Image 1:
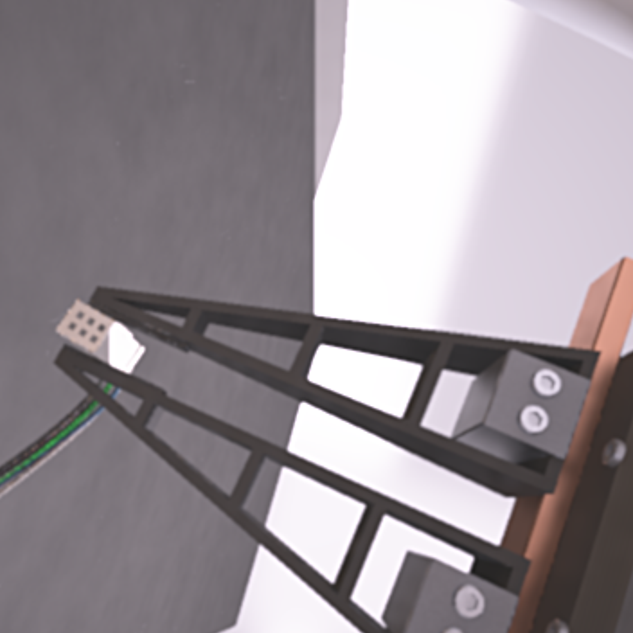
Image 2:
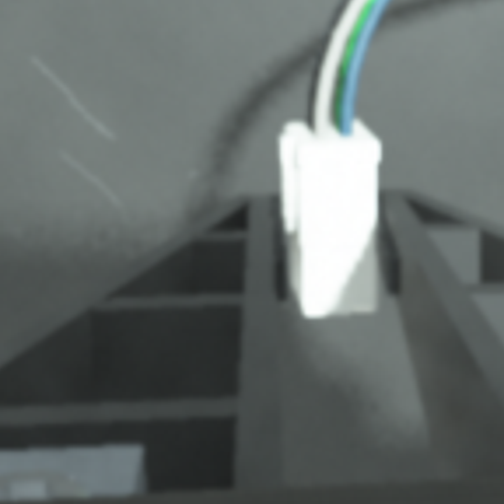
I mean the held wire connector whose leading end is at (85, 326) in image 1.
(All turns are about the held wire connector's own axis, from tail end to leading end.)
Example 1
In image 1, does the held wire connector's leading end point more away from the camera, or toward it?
toward
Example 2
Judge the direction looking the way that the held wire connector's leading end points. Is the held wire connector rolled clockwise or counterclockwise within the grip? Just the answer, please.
counterclockwise
